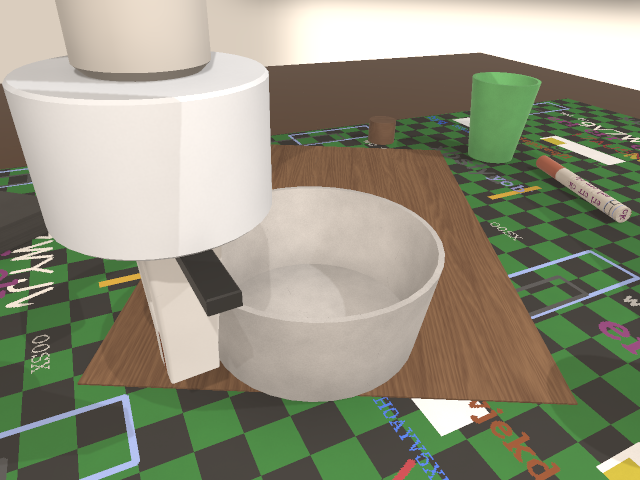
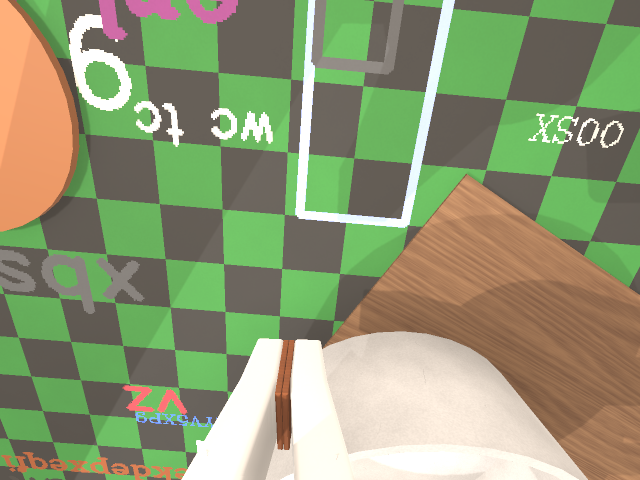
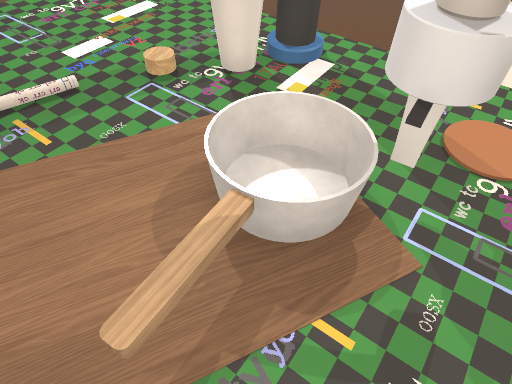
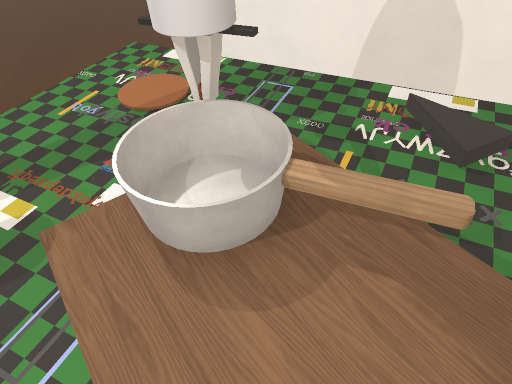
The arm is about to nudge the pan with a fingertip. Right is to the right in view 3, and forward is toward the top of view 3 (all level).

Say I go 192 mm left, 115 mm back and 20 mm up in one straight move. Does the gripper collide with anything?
Yes.
